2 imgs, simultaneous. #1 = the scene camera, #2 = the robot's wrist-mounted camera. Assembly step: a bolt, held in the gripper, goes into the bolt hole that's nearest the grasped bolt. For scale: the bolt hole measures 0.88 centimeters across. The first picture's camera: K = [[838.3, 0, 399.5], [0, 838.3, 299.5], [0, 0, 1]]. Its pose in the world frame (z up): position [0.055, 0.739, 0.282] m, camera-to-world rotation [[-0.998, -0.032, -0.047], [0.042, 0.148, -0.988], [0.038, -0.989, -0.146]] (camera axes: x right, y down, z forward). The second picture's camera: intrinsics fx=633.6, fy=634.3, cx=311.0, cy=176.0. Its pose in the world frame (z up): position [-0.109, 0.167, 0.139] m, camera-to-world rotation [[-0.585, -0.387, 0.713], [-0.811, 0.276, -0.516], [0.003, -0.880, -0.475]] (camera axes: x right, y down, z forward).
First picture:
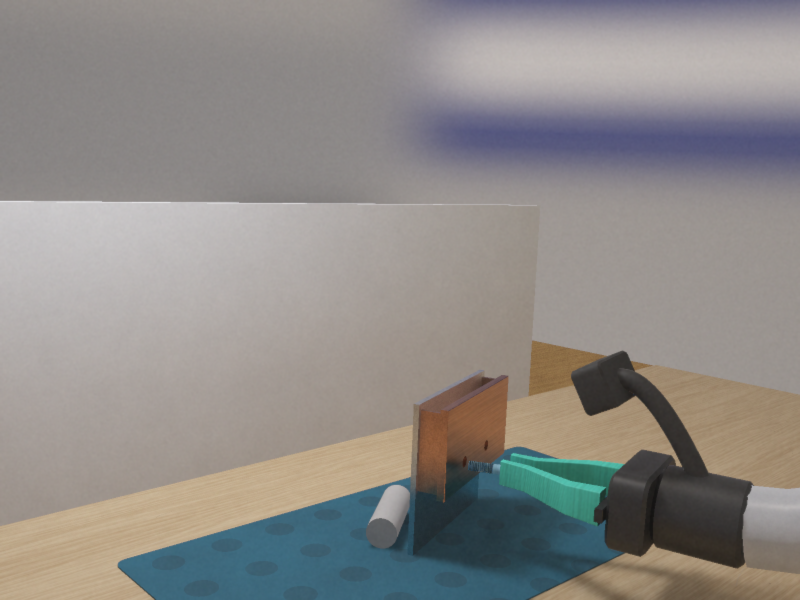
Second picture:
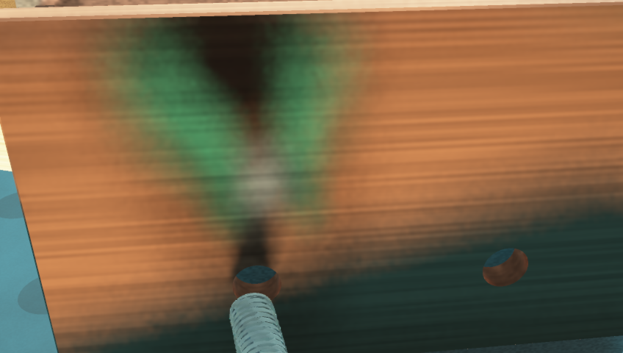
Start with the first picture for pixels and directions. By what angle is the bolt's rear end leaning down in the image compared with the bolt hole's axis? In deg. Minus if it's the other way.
-3
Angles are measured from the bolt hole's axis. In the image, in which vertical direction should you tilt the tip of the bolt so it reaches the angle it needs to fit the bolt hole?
Up
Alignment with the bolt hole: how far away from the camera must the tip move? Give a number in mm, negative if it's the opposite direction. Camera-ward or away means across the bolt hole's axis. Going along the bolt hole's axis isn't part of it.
0.6
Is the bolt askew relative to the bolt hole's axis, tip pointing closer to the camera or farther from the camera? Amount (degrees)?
closer, 7°
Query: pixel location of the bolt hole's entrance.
(464,461)
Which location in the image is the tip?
(469,465)
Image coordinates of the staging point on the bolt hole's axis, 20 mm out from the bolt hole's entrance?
(489,466)
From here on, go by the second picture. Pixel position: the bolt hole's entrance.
(256,285)
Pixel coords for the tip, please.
(251,309)
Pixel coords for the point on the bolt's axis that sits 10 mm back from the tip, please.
(261,349)
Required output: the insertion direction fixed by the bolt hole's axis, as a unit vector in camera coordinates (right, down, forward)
[-0.12, -0.47, 0.87]
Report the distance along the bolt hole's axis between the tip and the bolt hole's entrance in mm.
4.4 mm
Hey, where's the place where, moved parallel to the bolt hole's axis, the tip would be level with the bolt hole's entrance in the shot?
(250,293)
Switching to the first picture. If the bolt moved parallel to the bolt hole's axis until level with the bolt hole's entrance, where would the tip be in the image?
(463,464)
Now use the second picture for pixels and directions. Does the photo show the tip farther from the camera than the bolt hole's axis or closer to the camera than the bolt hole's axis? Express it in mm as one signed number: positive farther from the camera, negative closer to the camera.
1.8
